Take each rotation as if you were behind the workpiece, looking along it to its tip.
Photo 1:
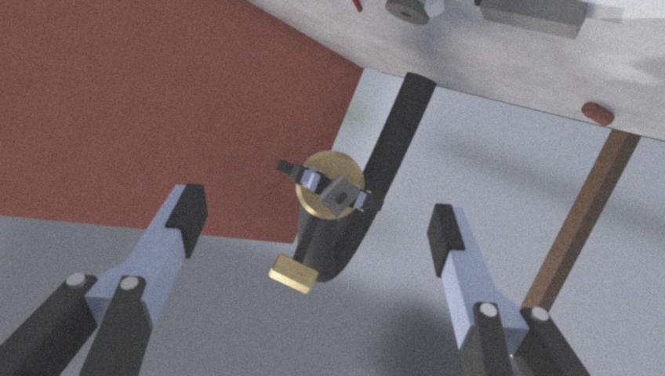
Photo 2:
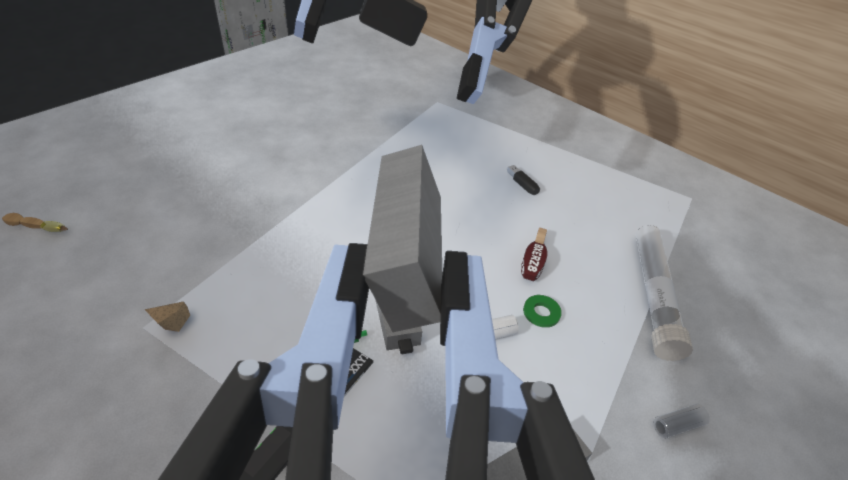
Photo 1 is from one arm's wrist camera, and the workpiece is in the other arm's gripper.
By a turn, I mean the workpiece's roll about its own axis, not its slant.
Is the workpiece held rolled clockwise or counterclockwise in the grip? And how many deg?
22.1 deg counterclockwise
